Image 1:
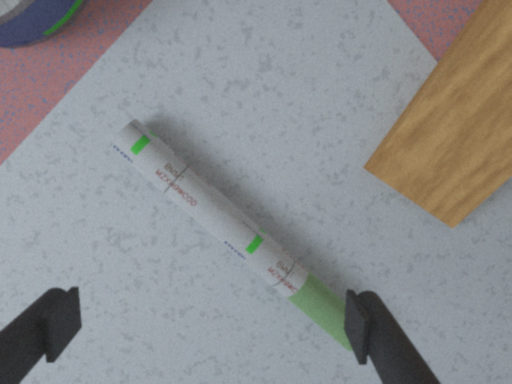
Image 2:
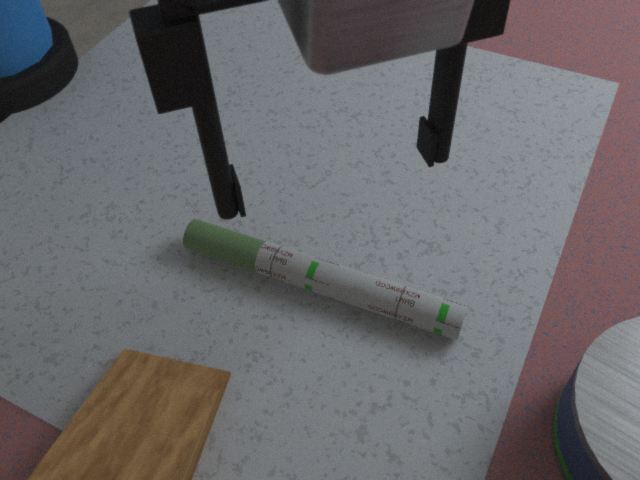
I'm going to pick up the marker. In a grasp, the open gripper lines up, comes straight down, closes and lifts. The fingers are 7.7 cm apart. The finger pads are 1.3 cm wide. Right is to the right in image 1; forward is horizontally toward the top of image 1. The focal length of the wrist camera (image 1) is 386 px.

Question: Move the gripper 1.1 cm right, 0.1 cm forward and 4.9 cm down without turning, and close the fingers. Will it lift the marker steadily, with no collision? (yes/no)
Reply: no

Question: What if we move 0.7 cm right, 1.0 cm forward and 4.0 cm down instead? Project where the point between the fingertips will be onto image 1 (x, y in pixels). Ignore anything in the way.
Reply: [239, 233]

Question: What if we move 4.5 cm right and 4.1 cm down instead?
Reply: [337, 256]

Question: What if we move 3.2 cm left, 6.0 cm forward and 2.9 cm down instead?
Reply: [120, 101]
